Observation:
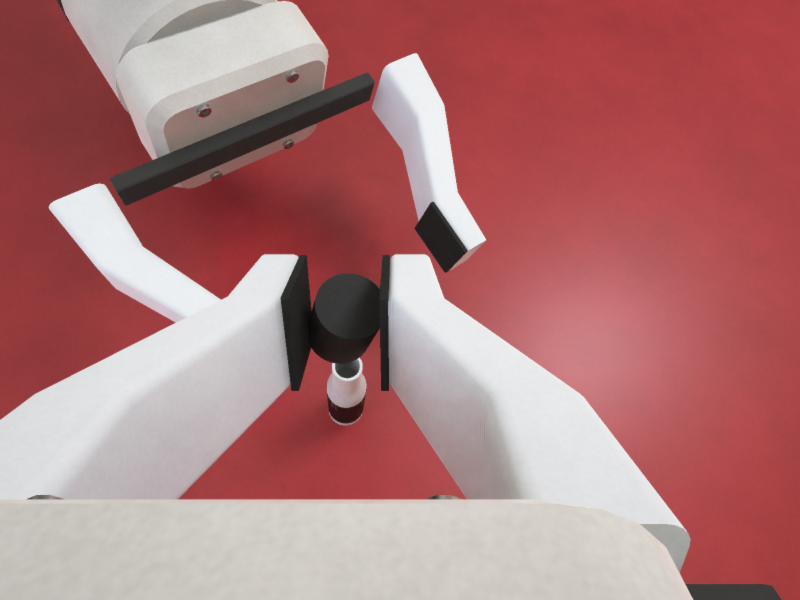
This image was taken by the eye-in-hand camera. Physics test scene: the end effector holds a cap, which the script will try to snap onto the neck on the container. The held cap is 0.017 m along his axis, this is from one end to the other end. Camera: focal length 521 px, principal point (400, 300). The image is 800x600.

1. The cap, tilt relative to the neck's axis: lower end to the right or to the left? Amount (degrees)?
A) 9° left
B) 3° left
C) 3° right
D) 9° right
A

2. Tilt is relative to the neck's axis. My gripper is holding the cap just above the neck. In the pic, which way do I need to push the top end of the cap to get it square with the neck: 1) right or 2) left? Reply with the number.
2

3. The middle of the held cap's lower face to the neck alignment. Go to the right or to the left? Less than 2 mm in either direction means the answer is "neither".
Right

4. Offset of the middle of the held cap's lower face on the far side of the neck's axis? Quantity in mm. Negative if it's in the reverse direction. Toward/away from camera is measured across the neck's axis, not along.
-4.4

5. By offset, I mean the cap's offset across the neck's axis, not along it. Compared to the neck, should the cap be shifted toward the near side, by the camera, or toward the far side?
Toward the far side, 4.4 mm.

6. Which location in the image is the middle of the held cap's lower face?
(339, 333)

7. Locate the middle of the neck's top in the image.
(347, 366)

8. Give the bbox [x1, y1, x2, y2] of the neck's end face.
[332, 351, 362, 380]

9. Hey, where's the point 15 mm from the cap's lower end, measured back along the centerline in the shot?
(349, 309)

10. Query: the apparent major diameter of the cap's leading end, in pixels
64 px

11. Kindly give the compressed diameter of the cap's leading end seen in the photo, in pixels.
59 px

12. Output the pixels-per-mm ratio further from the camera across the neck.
2.9

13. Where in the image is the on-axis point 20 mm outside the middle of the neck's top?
(348, 344)

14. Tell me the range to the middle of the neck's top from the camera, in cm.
17.3 cm

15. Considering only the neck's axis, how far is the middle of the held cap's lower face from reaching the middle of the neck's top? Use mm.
39.4 mm

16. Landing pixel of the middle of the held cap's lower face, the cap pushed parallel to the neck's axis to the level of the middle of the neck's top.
(339, 379)

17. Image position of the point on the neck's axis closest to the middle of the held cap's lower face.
(349, 317)
